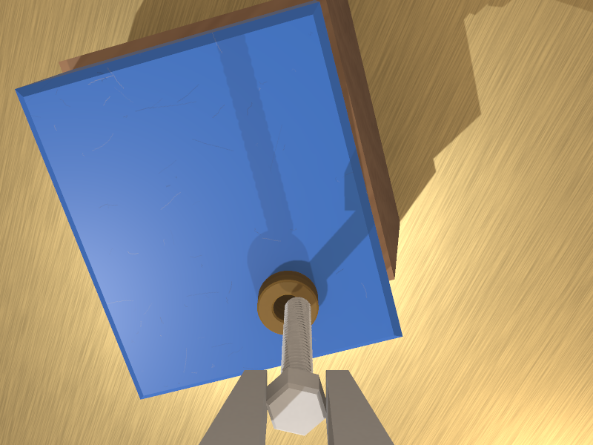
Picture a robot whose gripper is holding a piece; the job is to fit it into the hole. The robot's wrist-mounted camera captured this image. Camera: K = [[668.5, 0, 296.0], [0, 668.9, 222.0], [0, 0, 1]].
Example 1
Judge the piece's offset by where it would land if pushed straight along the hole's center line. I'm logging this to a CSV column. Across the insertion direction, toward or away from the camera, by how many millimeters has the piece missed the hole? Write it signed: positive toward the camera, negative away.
1.5
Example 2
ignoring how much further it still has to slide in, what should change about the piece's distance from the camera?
make it farther
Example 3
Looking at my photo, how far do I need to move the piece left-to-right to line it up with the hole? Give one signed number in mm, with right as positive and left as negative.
-2.2 mm
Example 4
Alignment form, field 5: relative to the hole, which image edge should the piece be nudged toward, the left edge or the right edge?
Left edge
